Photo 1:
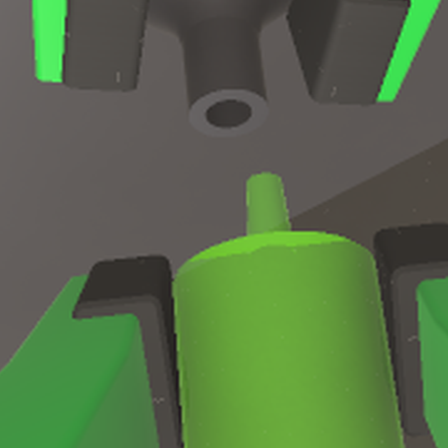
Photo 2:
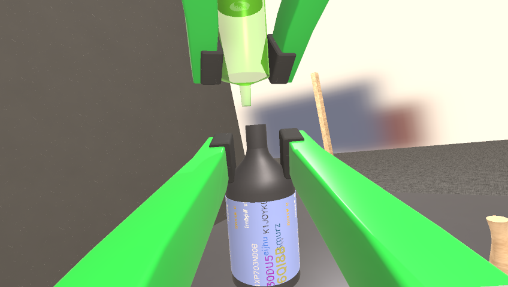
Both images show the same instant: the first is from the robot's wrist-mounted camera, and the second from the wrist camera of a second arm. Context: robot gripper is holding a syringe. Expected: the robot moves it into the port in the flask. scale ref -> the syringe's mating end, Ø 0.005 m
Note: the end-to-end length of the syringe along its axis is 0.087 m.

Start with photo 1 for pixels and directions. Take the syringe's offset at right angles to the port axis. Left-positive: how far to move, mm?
3.0 mm
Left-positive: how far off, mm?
-3.0 mm
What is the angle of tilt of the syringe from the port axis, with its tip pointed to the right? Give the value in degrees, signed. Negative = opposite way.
+0.6
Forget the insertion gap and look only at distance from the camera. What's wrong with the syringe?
Too far from the camera.
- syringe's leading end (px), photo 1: (263, 182)
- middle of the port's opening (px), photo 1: (228, 114)
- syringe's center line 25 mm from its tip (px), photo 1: (287, 390)
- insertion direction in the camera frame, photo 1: [-0.10, -0.91, 0.41]
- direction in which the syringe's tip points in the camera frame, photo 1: [-0.09, -0.91, 0.39]
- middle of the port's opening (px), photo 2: (255, 124)
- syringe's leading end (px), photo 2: (246, 105)
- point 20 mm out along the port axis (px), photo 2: (252, 79)
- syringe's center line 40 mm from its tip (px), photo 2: (240, 13)
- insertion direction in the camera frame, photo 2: [0.07, 0.99, 0.07]
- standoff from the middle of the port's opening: 0.86 cm
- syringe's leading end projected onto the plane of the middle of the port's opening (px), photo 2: (247, 125)
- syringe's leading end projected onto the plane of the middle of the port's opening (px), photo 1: (255, 119)
